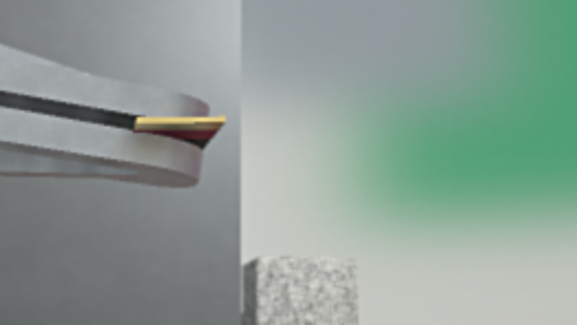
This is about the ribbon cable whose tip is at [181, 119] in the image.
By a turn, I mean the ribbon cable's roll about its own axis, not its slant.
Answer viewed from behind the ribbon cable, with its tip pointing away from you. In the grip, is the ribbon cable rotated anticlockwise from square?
No

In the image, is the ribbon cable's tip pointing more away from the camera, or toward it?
Toward
